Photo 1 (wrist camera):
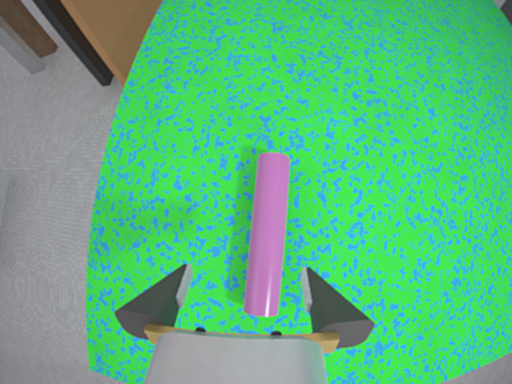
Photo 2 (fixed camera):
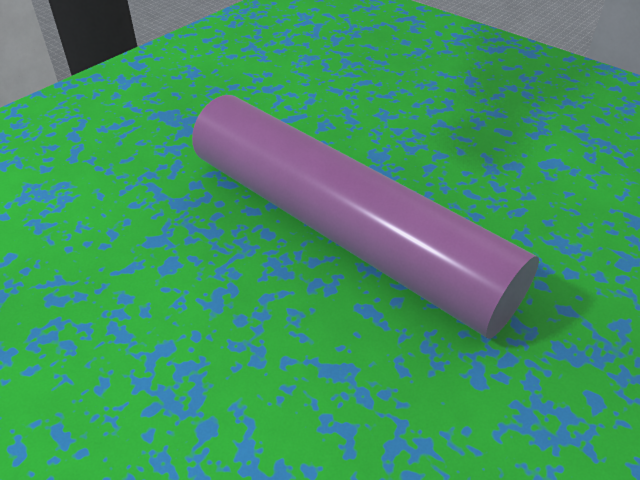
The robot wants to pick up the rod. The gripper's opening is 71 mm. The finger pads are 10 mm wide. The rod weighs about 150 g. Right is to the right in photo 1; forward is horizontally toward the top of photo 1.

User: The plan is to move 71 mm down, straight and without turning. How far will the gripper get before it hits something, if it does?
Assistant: All the way

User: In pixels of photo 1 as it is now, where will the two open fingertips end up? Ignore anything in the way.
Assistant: [213, 264] and [289, 266]

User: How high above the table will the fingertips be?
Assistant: 46 mm
